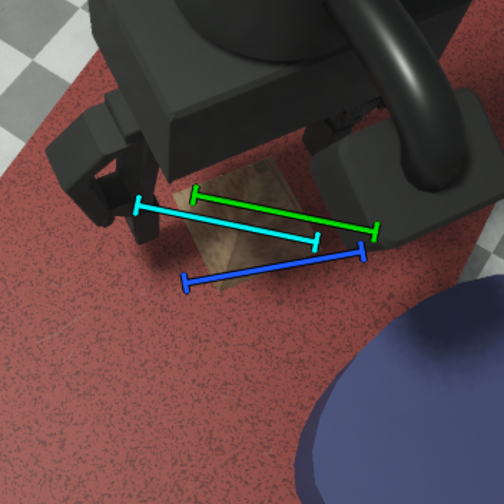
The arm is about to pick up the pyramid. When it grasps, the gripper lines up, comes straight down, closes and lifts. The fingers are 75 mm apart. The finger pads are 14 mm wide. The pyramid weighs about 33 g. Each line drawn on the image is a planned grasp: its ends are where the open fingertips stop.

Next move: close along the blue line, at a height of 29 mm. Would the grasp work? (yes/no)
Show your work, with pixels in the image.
Open fingertips: (185, 283) and (362, 251)
Way in: clear.
Between the pads: nothing. They close 10 mm to the side of it.
Answer: no
